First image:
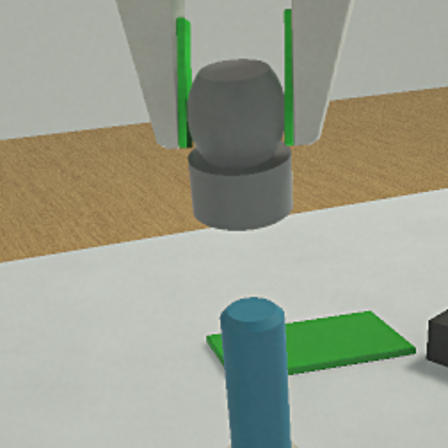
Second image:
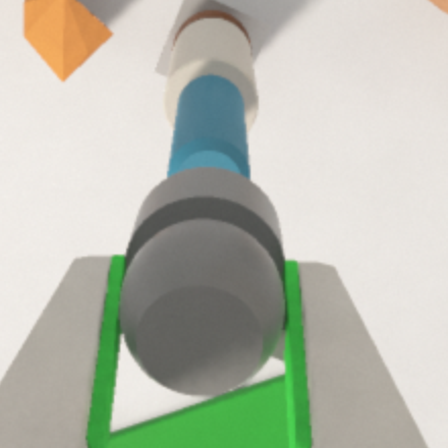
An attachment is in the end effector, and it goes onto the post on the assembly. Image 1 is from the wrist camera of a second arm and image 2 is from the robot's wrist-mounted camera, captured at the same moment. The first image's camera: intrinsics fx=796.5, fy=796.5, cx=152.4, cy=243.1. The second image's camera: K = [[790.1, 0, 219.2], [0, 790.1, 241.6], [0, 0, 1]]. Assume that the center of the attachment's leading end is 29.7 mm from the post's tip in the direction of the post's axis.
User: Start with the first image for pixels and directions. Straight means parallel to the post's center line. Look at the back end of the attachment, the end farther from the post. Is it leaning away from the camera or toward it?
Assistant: Toward it

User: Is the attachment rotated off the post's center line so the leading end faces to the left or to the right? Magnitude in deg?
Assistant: 0 degrees

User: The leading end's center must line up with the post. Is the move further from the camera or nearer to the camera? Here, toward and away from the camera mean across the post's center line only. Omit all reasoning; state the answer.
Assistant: Further

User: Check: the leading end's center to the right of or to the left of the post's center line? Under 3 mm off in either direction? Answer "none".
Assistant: none
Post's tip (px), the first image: [251, 309]
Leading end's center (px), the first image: [242, 207]
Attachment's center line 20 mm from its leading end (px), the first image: [237, 130]
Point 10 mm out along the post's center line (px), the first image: [249, 274]
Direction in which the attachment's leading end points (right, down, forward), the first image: [0.11, 0.87, 0.48]
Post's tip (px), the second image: [208, 181]
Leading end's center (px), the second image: [207, 236]
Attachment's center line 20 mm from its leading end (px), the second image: [203, 291]
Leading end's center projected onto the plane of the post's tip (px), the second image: [209, 168]
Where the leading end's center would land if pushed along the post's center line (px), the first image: [250, 314]

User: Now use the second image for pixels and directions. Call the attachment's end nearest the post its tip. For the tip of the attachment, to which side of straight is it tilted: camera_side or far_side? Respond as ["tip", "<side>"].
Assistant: ["tip", "far_side"]
